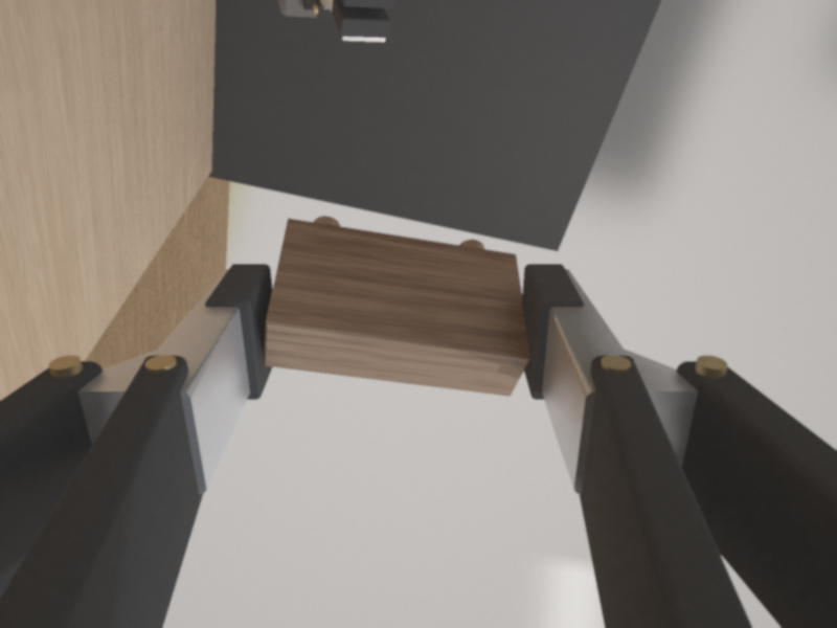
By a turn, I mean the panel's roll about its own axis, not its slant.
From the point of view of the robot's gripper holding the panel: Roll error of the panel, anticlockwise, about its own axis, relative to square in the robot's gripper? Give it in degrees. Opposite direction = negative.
-12
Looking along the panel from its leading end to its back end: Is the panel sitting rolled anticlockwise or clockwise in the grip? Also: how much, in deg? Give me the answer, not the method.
Anticlockwise, 12 deg
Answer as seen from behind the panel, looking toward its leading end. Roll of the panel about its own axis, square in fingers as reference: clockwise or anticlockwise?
Clockwise
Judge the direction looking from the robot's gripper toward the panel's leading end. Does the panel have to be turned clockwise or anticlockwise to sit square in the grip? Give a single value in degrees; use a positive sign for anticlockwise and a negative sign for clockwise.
12
